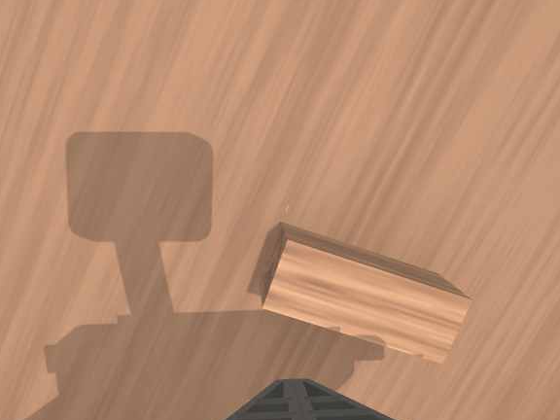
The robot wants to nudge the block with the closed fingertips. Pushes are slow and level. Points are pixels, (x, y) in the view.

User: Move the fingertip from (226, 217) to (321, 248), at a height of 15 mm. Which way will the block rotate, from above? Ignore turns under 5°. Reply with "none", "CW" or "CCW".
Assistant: CW
